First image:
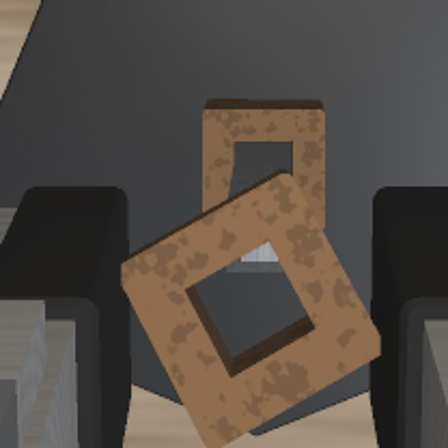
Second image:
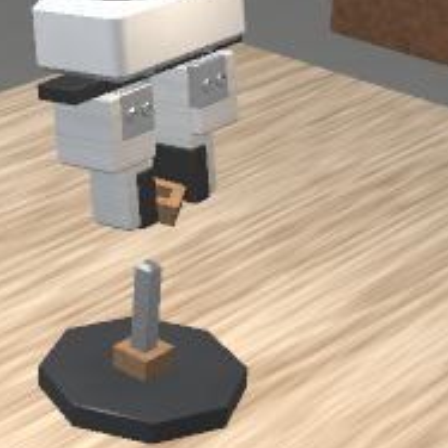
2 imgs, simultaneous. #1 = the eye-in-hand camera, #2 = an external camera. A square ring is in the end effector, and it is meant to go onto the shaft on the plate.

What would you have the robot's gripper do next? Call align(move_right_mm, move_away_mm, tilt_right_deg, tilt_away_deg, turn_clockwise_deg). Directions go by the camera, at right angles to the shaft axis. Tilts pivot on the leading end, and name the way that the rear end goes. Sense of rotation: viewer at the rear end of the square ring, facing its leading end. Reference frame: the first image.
align(0.6, 1.7, 0, 11, 29)
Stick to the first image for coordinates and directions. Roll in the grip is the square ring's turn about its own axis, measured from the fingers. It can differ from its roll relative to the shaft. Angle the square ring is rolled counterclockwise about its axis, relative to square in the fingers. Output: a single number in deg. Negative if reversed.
29
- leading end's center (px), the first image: (250, 294)
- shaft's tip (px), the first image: (259, 244)
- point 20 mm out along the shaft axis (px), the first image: (256, 308)
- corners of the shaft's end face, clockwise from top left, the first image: (241, 226), (277, 226), (277, 261), (241, 261)
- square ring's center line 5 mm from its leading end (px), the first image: (250, 303)
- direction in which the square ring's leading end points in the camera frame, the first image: [0.00, 0.17, 0.99]
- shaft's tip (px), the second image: (148, 262)
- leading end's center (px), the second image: (156, 210)
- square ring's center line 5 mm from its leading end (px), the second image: (158, 198)
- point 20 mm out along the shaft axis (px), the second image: (151, 212)
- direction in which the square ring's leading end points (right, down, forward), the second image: [-0.17, 0.93, 0.32]
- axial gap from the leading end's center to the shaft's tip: 21 mm
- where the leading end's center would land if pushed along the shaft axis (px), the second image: (153, 263)
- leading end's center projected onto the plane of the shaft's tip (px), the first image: (254, 228)
